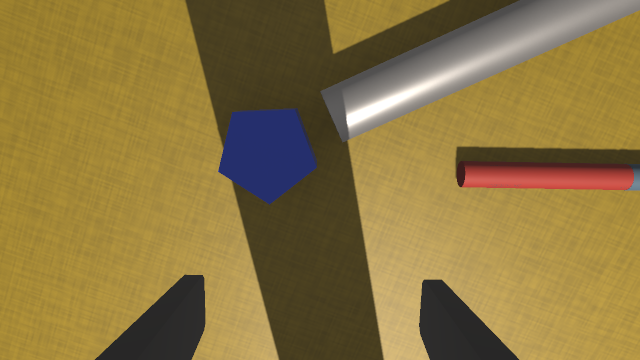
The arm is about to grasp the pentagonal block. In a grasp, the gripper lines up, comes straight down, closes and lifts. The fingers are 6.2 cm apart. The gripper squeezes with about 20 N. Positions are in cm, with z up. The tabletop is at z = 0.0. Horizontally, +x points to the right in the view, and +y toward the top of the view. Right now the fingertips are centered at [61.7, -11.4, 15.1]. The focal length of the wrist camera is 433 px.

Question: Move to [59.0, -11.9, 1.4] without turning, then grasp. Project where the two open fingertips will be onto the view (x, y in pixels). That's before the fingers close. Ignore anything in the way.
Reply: [218, 202] and [322, 204]

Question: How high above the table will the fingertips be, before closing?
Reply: 1.4 cm

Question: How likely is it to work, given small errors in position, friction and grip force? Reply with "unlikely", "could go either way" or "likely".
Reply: unlikely

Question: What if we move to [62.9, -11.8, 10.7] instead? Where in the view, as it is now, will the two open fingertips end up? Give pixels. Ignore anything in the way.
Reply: [265, 257] and [425, 260]

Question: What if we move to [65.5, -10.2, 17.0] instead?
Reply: [342, 288] and [601, 293]

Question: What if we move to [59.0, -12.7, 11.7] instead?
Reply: [155, 288] and [323, 292]

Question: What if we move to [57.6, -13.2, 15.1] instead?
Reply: [69, 354] and [280, 358]

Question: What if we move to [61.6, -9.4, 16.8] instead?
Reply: [176, 255] and [436, 260]

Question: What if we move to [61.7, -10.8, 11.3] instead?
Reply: [230, 236] and [397, 239]

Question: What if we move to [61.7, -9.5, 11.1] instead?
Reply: [229, 200] and [397, 204]
